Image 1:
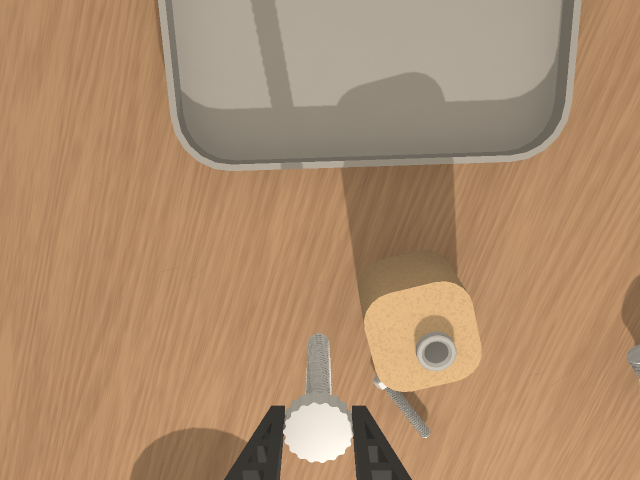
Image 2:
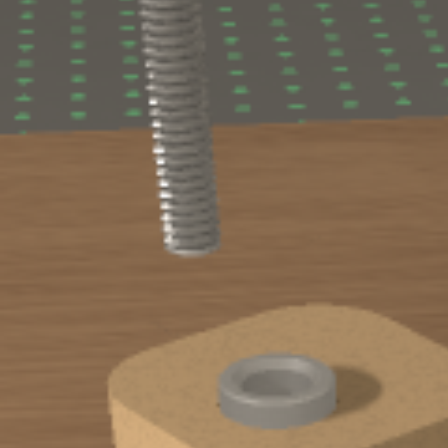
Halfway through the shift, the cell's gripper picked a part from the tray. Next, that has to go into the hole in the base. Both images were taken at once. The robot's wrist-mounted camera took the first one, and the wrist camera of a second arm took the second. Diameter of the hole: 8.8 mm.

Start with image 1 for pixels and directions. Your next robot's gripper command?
Shift the part 41 mm right and 13 mm to the far side. Then push it straight in.
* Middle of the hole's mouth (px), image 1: [437, 354]
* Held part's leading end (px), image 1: [318, 342]
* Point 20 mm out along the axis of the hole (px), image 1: [448, 383]
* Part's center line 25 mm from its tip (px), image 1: [318, 379]
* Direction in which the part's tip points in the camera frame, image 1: [0.00, -0.29, 0.96]
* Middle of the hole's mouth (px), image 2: [276, 376]
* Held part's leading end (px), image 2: [193, 246]
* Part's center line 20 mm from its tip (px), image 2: [179, 99]
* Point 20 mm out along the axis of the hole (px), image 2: [264, 219]
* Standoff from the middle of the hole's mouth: 0 mm
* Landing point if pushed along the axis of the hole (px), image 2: [193, 247]
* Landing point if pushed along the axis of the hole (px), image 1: [318, 342]

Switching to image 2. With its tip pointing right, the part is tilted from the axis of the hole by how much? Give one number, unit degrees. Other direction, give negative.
0
